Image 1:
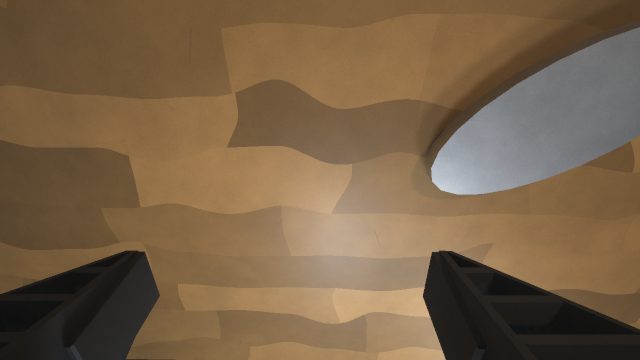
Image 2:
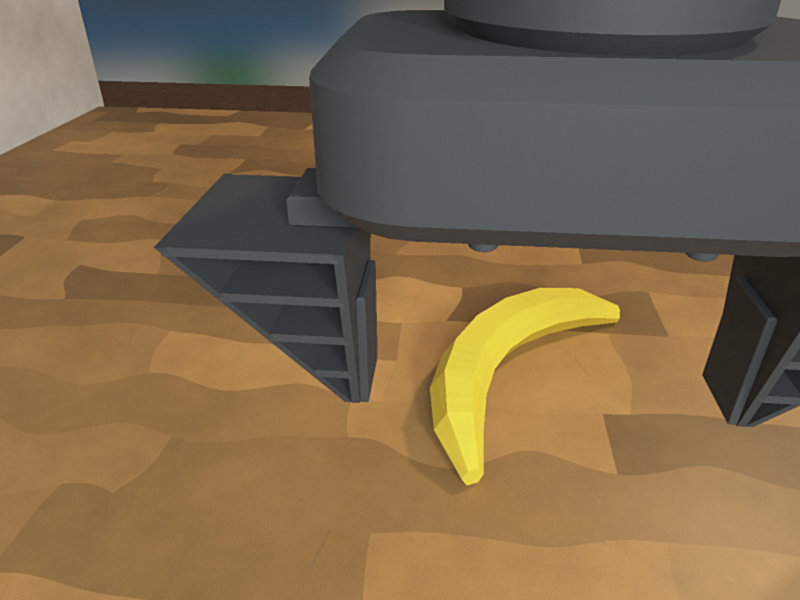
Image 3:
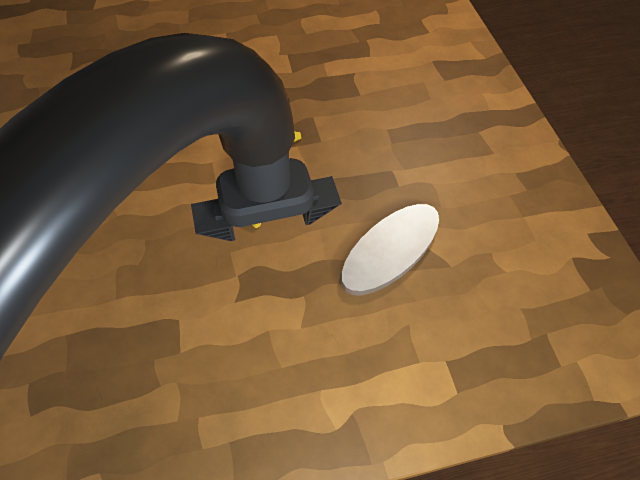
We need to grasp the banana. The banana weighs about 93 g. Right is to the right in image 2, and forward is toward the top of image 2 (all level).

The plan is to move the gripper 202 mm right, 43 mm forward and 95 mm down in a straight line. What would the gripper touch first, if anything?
Nothing
